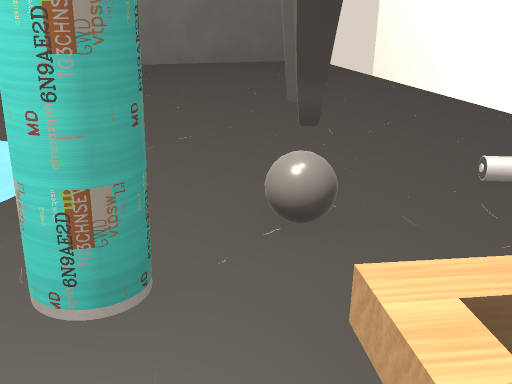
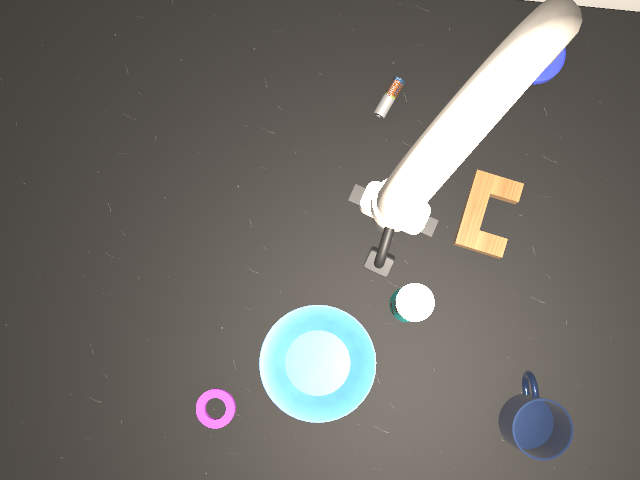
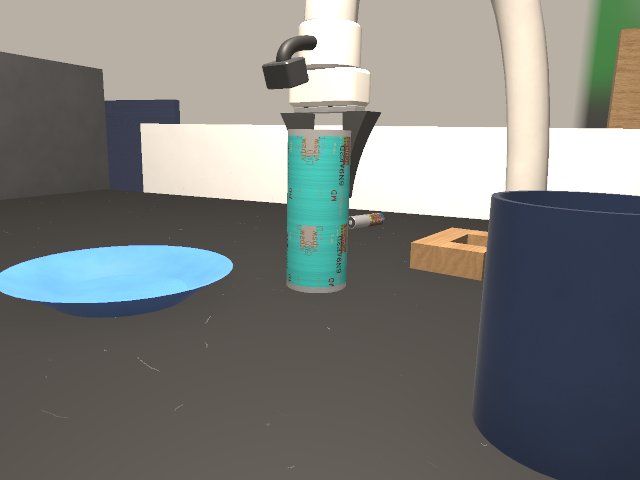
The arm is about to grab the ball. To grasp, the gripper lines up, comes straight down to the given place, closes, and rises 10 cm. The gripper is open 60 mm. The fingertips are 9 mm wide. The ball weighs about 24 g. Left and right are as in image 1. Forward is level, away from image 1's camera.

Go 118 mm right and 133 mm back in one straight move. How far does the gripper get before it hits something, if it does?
All the way
